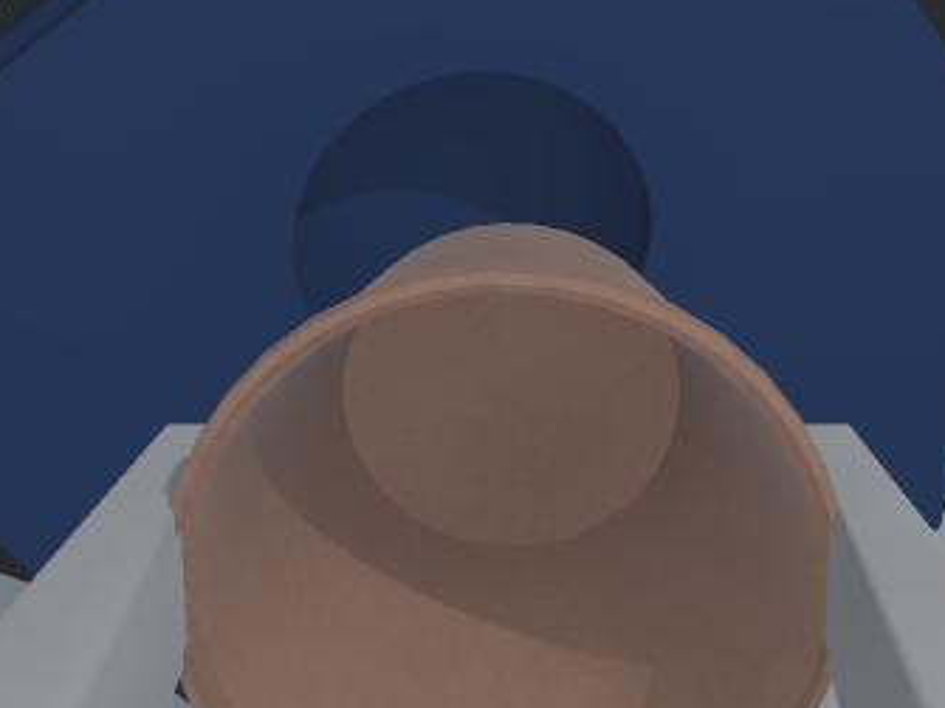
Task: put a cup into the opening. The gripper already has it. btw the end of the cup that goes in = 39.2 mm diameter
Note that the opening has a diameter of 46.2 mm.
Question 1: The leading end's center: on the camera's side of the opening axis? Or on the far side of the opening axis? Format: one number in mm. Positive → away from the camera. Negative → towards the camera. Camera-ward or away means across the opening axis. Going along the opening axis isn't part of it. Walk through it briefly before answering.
Leading end at (511, 390), opening at (475, 240)
Gap along the axis ≈ 31.7 mm
Pushed straight in, it lands at (473, 260)
Its miss has a component of 18.9 px away from the camera
Scale that way ≈ 6.93 px/mm
Offset = 18.9 / 6.93 = 2.7 mm
So: +2.7
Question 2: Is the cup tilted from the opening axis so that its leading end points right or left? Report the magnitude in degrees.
Right, 7°
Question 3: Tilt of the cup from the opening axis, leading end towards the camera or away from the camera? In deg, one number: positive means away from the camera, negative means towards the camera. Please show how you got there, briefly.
Leading end at (511, 390)
30 mm back along its center line: (507, 526)
If it were straight, that would be at (559, 558)
The difference has a component of 41.3 px towards the camera
At about 8.71 px/mm, that's 41.3 / 8.71 = 4.7 mm
Its tail end leans asin(4.7 / 30) = 9° that way, so its leading end points away from the camera
So: +9
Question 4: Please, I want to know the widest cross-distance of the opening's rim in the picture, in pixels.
361 px
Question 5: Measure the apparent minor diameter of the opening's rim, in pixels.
319 px
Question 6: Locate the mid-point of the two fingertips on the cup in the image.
(508, 479)
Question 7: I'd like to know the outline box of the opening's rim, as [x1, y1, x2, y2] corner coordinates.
[293, 72, 650, 397]
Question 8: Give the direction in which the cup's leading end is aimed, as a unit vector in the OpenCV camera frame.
[0.00, -0.25, 0.97]
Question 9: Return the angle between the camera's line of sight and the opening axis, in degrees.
28°
